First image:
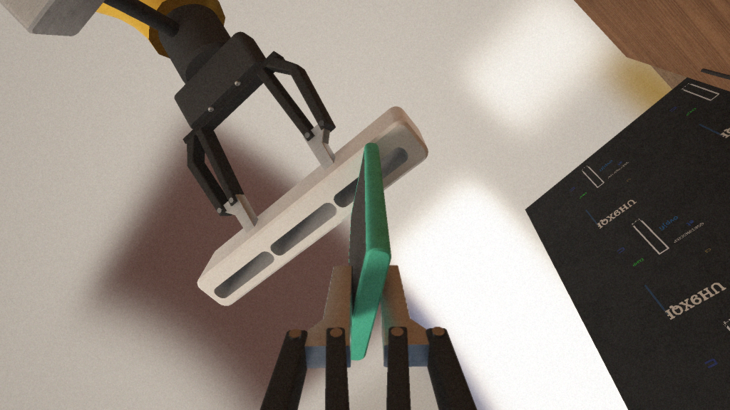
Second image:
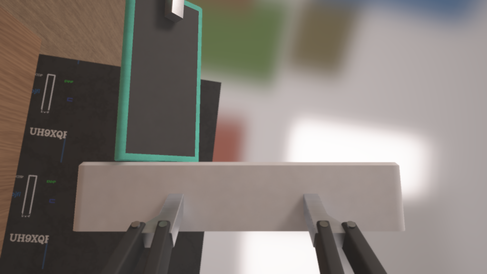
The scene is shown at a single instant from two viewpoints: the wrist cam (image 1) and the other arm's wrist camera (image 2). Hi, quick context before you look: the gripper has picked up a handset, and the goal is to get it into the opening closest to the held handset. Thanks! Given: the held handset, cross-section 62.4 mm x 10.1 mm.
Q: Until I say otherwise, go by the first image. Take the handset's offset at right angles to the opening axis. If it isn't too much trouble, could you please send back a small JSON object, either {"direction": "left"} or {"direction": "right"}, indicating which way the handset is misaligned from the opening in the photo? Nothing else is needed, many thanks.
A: {"direction": "left"}
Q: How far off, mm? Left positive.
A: 4.2 mm
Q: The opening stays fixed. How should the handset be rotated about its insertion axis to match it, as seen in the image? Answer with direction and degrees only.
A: clockwise 39 degrees
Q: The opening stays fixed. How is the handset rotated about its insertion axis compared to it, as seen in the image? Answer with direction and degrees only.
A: counterclockwise 39 degrees
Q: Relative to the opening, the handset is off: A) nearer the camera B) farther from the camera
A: B
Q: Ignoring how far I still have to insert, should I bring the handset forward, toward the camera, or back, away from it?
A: I should bring it forward.
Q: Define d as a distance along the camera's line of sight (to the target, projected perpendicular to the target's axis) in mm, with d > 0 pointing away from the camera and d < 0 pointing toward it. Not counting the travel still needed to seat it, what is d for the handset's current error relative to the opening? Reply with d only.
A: 3.2
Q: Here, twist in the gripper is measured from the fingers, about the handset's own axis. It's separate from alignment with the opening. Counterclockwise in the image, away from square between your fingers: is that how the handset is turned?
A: No
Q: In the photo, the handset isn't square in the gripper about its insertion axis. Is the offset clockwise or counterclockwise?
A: Clockwise
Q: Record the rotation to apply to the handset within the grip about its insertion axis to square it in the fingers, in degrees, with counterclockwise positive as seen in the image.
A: +12°
